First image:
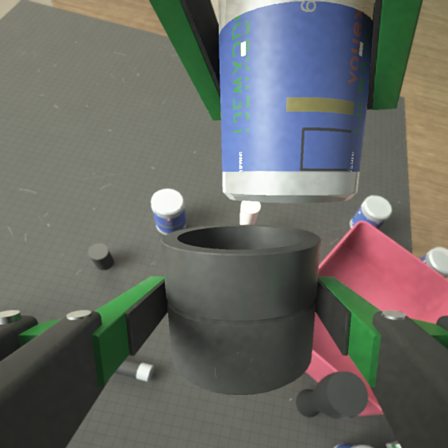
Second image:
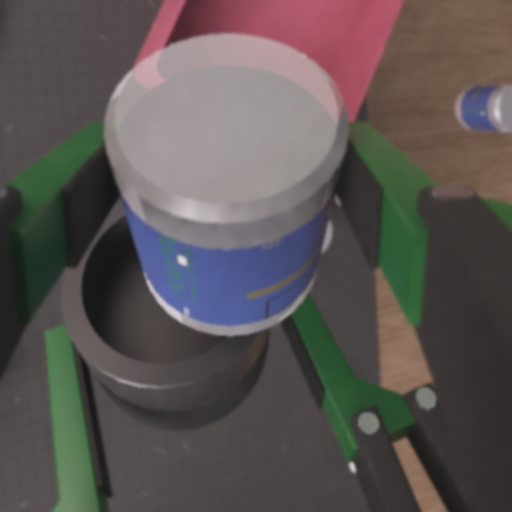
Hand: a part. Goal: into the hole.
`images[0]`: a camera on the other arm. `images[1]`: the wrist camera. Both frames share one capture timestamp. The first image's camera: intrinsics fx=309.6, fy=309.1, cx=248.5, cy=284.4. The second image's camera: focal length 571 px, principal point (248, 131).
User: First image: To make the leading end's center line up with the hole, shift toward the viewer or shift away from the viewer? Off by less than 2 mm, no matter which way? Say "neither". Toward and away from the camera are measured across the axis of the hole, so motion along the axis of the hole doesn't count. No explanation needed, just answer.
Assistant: away
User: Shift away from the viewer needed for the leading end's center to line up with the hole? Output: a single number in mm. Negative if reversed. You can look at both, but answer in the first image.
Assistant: +5
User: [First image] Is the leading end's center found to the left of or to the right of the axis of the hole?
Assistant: right
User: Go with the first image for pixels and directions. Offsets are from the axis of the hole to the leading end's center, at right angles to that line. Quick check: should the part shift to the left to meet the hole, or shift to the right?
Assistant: It should shift to the left.
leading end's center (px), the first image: (288, 198)
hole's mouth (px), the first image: (241, 235)
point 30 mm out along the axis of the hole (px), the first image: (240, 138)
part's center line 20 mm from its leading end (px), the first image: (291, 126)
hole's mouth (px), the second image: (168, 274)
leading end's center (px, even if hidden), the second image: (231, 251)
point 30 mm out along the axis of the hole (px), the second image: (154, 212)
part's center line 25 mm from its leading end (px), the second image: (229, 193)
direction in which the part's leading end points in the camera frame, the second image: [-0.01, 0.63, 0.78]
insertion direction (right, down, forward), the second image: [-0.01, 0.63, 0.78]
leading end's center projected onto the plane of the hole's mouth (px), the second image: (232, 275)
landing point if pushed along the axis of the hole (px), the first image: (286, 238)
